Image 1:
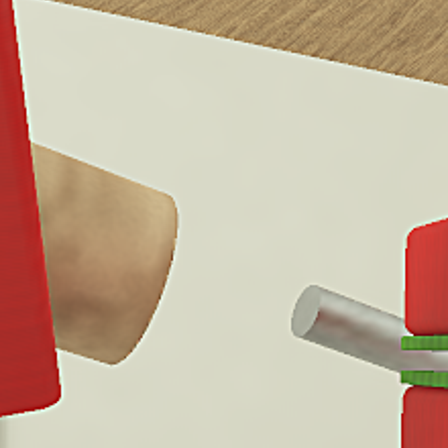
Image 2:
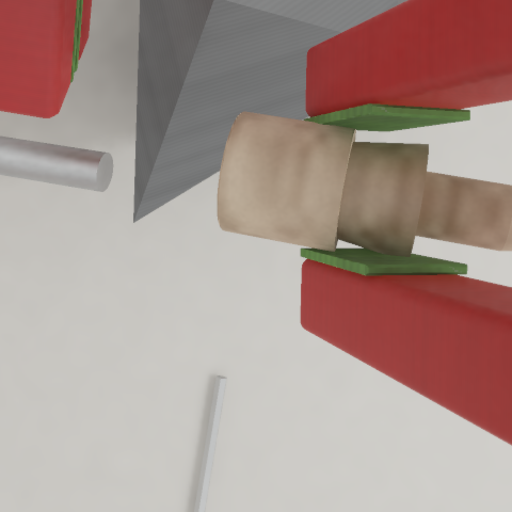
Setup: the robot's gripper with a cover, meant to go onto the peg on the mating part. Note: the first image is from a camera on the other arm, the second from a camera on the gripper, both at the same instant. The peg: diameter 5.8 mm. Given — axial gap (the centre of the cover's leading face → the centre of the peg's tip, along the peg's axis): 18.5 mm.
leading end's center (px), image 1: (140,280)
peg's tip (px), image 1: (305,310)
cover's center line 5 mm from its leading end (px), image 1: (91,263)
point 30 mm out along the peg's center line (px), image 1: (30,209)
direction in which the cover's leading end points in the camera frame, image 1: [0.86, 0.30, 0.42]
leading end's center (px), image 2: (233,170)
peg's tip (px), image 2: (105,172)
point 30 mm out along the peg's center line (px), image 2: (308,205)
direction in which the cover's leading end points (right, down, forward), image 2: [-0.97, -0.17, 0.20]
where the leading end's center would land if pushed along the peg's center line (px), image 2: (112,152)
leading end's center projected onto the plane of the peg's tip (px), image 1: (304,338)

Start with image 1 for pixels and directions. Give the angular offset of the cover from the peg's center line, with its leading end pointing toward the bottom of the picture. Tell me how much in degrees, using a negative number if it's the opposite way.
-1

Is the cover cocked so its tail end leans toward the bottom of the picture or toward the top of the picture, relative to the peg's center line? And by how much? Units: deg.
down, 1°

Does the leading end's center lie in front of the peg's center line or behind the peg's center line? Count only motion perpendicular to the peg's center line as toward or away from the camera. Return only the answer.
in front

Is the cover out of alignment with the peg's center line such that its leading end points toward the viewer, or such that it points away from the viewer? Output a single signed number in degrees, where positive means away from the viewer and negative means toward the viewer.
-1

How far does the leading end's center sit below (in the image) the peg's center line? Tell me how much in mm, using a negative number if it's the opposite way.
2.7

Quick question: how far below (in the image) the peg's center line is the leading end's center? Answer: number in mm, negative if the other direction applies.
2.7
